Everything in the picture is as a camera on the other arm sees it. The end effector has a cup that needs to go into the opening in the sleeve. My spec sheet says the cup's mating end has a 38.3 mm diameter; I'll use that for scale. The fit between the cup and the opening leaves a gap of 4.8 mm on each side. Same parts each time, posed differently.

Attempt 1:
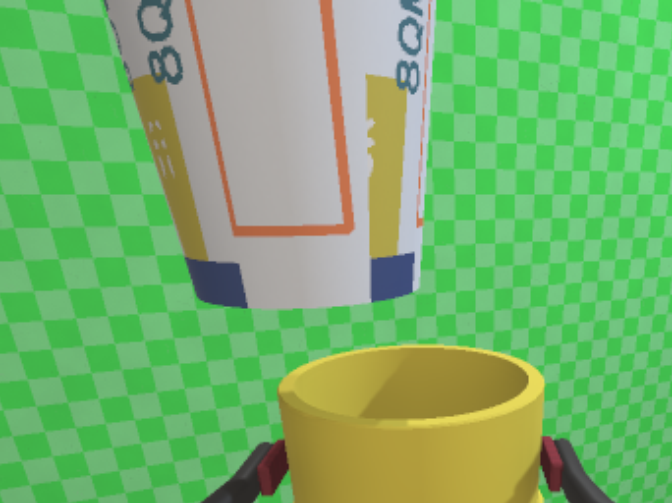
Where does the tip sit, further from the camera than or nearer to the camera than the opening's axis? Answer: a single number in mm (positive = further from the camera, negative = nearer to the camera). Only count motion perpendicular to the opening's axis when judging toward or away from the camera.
-5.6
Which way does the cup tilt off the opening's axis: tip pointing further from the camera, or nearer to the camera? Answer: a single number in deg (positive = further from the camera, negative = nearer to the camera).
0
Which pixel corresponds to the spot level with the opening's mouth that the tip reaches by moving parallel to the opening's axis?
(324, 391)

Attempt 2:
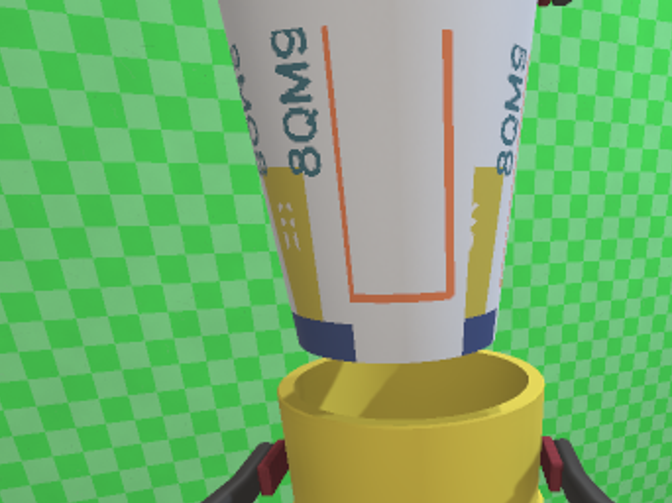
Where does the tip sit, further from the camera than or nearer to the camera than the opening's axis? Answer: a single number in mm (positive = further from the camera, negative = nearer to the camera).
-1.0
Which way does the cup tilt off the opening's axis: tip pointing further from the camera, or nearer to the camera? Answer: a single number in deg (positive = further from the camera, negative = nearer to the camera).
0
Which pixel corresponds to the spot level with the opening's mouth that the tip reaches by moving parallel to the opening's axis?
(400, 379)

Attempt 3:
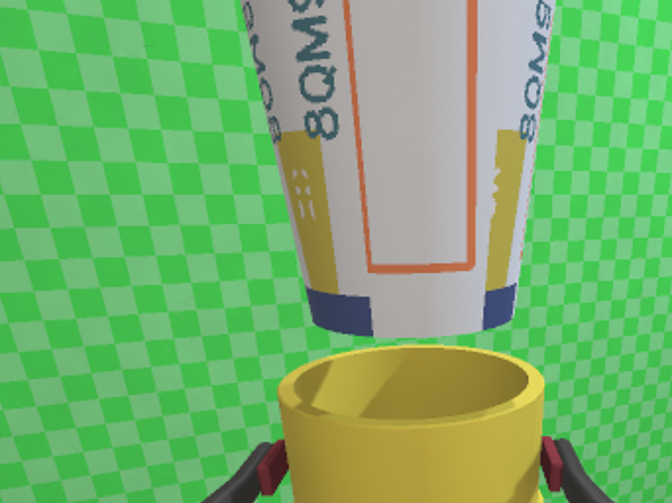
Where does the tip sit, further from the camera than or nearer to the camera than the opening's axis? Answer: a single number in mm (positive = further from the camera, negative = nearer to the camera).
-2.7
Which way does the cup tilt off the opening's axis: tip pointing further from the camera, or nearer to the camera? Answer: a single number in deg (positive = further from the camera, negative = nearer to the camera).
0
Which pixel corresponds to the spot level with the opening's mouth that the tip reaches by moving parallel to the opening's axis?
(417, 381)

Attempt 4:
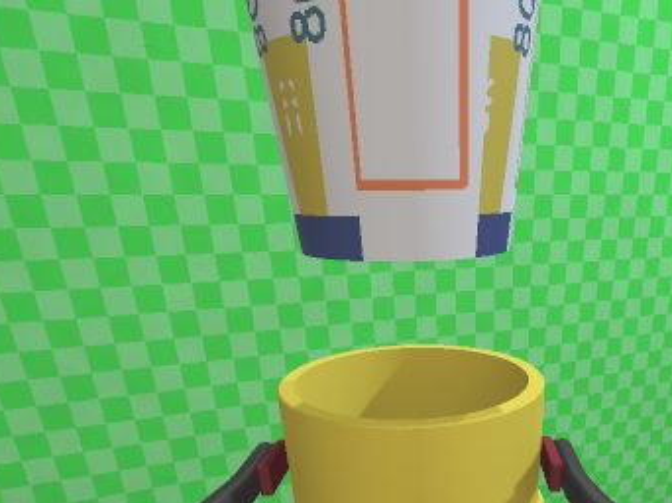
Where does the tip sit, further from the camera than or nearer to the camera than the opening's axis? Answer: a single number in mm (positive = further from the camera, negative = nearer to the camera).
0.0
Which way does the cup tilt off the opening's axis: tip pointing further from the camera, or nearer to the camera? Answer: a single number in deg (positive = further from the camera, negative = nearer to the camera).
0
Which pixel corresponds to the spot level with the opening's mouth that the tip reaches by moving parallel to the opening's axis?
(412, 377)

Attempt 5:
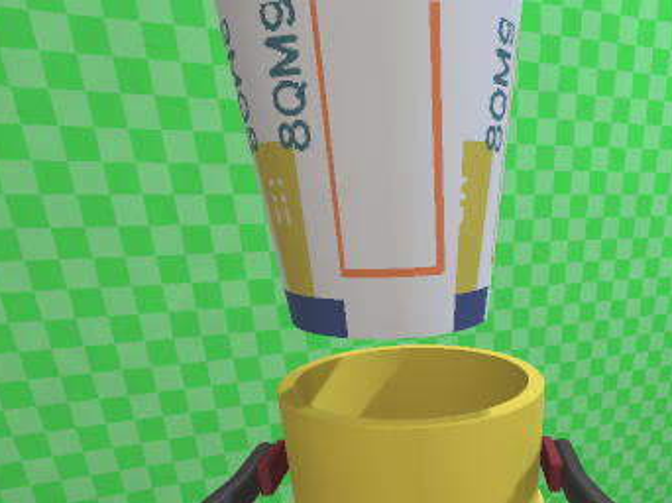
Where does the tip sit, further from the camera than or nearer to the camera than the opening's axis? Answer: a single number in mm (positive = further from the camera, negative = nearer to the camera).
1.8
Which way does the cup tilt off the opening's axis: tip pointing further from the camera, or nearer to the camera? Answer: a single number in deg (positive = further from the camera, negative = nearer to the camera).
0
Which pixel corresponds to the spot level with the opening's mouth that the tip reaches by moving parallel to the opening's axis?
(394, 375)

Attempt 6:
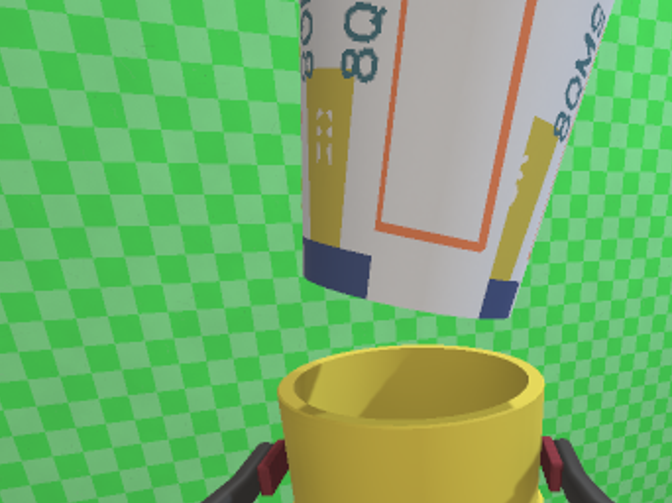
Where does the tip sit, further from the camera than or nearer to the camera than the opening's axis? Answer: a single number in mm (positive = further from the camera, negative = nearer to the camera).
-4.8
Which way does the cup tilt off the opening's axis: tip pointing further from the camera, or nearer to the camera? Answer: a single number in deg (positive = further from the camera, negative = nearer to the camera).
-3
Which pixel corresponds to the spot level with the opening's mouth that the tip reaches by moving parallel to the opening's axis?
(413, 384)

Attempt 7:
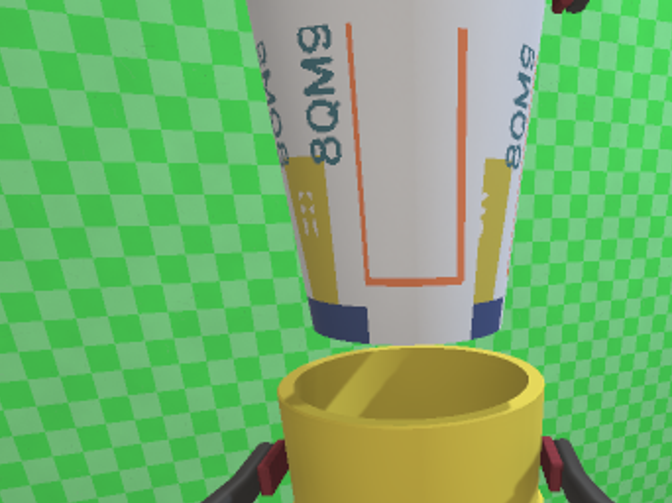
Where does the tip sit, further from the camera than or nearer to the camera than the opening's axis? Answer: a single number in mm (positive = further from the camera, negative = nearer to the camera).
4.8
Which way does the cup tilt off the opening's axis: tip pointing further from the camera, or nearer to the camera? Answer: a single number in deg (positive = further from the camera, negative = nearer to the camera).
-1
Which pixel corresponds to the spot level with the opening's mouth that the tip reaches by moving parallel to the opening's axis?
(410, 370)

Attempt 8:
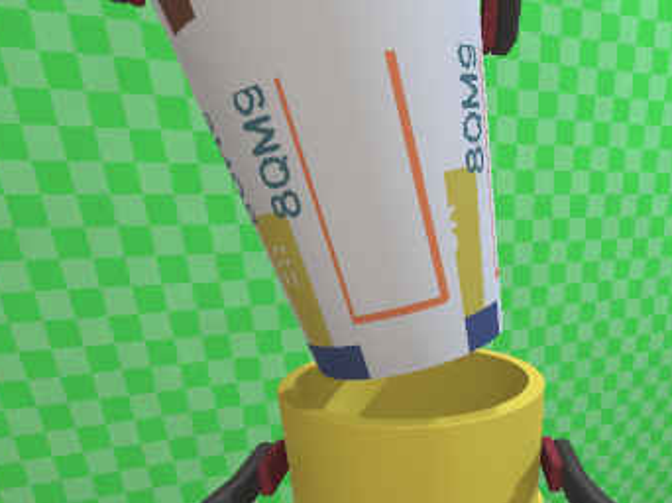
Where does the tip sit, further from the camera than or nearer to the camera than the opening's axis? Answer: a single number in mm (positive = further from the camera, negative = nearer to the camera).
2.3
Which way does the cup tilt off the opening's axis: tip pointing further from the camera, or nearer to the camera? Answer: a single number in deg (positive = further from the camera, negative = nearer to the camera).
0
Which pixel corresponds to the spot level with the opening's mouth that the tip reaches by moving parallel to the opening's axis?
(412, 373)
